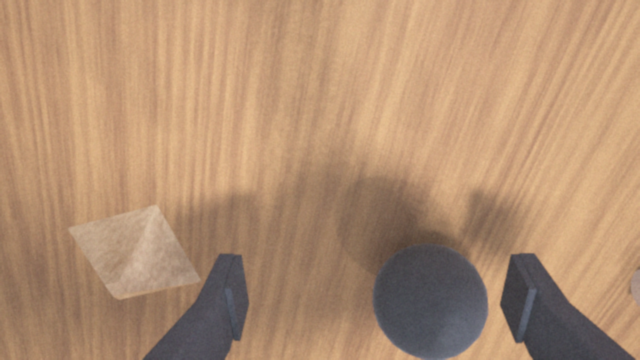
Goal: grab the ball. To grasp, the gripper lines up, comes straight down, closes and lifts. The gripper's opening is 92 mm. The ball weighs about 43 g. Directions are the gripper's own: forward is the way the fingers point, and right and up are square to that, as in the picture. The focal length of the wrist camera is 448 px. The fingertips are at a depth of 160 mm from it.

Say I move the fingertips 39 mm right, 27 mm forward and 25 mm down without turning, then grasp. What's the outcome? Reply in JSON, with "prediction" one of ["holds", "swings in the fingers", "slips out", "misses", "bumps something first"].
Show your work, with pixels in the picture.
Open fingertips: (351, 281) and (567, 281)
Their height above the table: 31 mm
Way in: clear.
The fingers overlap it by 20 mm from their tips.
Width at the pads: 48 mm
Once gripped, the pads press on it about 15° from head-on.
Weight: about 43 g
Center of mass: (428, 299), 14 mm horizontally from the middle of where it's gripped
The pads can hold that.
Answer: {"prediction": "holds"}
